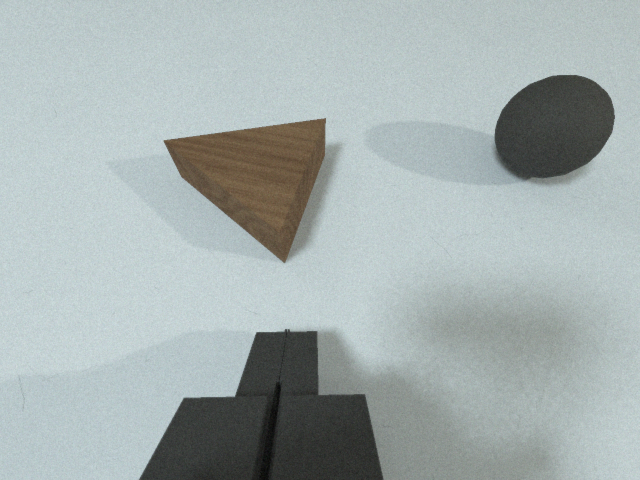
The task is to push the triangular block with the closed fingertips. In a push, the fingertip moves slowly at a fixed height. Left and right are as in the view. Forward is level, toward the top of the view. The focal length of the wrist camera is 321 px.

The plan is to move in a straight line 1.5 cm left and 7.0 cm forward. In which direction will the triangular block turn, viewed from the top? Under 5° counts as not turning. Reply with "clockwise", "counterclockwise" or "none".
counterclockwise

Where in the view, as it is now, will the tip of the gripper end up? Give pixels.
[264, 199]
